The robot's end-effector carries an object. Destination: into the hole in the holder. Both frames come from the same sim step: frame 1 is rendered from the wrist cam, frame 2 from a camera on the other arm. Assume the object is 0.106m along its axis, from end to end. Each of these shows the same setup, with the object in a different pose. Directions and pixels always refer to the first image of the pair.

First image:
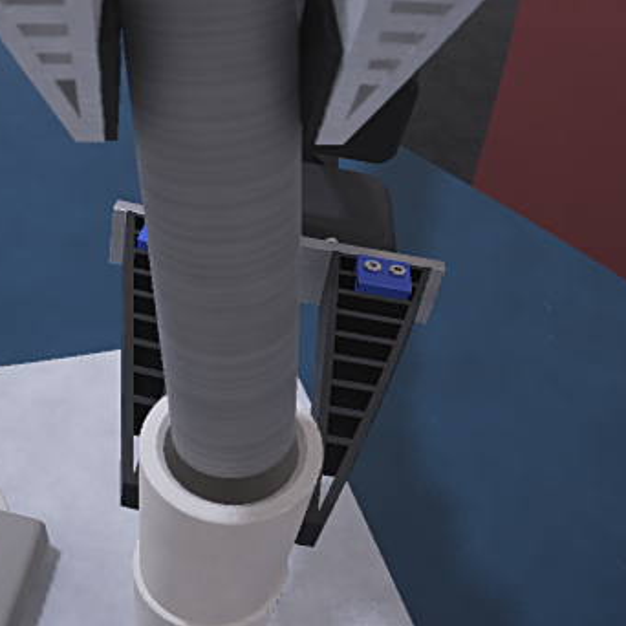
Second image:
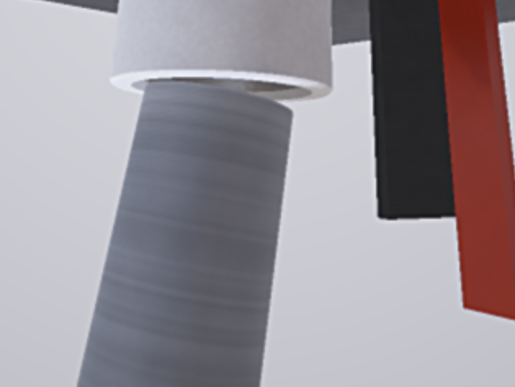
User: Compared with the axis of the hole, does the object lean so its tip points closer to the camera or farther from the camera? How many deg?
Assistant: 4° closer

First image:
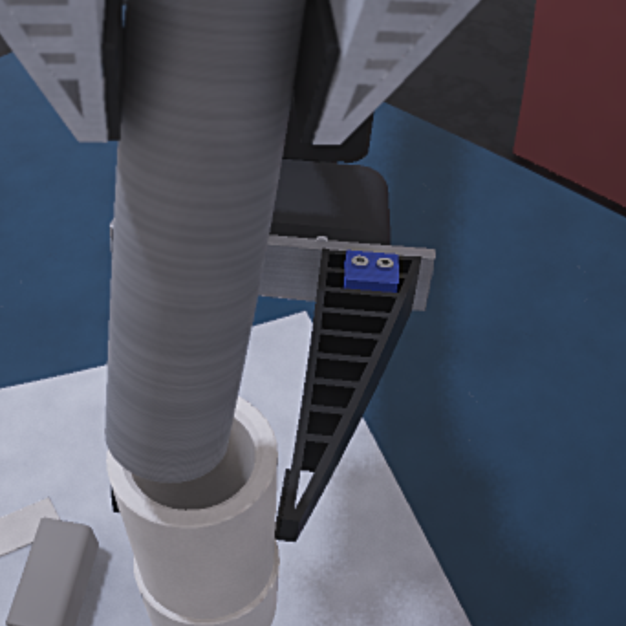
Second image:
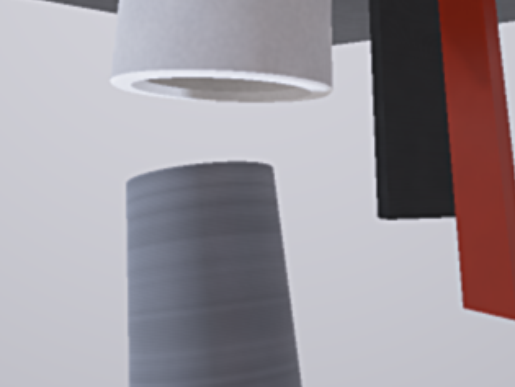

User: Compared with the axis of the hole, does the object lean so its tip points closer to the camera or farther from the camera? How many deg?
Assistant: 5° closer

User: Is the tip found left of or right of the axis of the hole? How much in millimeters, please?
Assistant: 4.0 mm left
